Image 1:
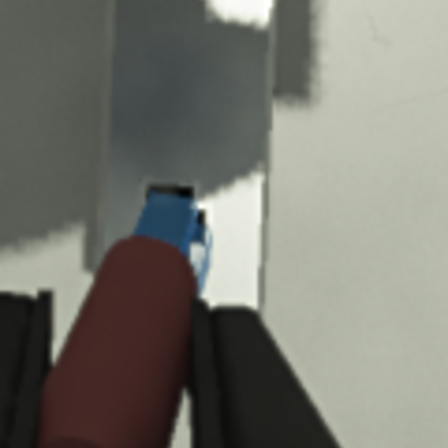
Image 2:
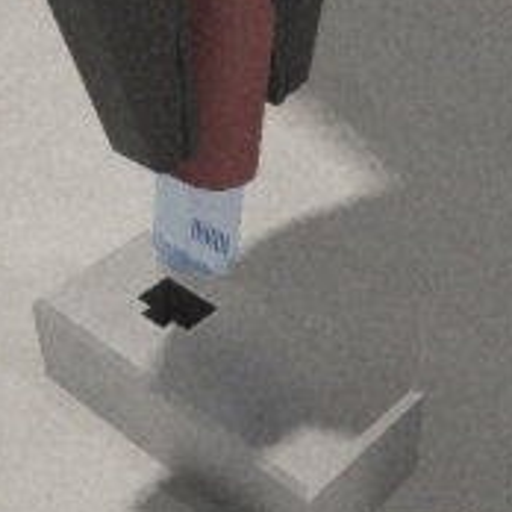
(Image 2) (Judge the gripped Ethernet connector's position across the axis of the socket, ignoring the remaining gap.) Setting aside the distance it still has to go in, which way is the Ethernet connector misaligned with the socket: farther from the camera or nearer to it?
Nearer

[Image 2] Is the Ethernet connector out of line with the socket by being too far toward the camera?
Yes

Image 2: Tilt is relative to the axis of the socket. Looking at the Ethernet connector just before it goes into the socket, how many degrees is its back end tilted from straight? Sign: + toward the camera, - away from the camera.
-9°

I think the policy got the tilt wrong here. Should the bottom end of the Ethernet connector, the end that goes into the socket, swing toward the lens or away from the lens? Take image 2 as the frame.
away

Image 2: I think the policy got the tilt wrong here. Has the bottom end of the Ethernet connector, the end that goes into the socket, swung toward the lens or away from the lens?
toward

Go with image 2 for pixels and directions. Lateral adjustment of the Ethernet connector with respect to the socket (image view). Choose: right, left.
Left

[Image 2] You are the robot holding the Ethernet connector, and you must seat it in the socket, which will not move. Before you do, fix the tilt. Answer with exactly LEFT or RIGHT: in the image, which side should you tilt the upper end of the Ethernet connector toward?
LEFT

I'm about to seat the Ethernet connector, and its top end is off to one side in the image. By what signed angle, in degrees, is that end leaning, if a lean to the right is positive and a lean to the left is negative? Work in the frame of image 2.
9°

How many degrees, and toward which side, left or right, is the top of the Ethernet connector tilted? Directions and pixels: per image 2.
9 degrees, right
